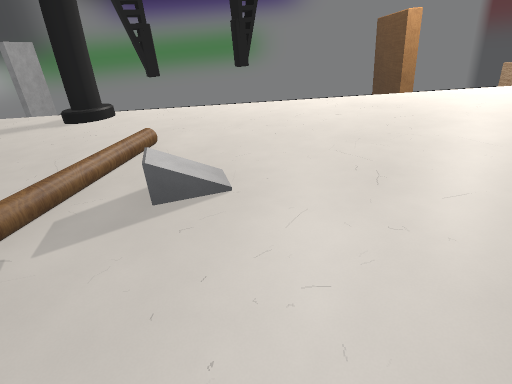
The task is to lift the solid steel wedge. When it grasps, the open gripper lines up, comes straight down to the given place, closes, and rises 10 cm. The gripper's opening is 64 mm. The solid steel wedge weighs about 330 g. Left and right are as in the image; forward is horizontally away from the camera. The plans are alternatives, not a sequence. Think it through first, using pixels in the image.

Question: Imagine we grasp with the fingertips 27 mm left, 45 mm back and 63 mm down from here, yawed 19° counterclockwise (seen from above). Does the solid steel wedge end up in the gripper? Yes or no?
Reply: Open fingertips: [127, 182] and [202, 156]
Their height above the table: 20 mm
Way in: clear.
The fingers overlap it by 12 mm from their tips.
They meet a corner or a slope.
That's too steep for friction to hold.
Answer: No

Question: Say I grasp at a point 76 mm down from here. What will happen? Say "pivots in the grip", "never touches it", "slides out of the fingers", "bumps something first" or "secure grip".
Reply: Open fingertips: [178, 170] and [246, 154]
Their height above the table: 7 mm
Way in: a finger hits the solid steel wedge at [166, 153].
Answer: bumps something first
